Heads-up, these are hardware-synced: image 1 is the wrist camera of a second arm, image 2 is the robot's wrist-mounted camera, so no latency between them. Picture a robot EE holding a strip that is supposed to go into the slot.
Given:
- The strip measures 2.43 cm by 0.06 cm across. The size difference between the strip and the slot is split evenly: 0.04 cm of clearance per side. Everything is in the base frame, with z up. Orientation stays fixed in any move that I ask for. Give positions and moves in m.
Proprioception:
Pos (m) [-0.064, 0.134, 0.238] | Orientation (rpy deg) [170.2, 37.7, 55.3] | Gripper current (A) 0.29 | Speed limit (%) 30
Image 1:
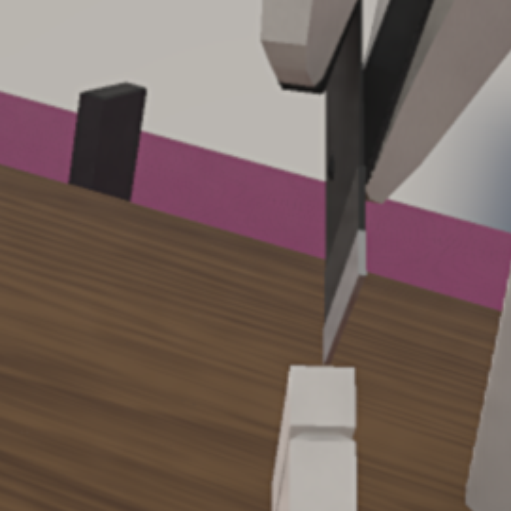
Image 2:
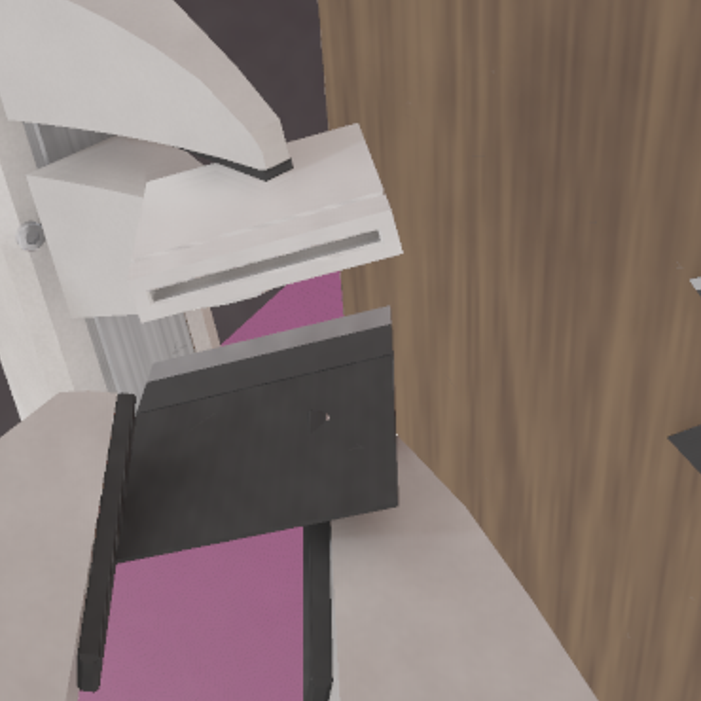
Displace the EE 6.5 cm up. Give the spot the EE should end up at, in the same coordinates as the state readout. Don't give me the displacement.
[-0.064, 0.134, 0.303]
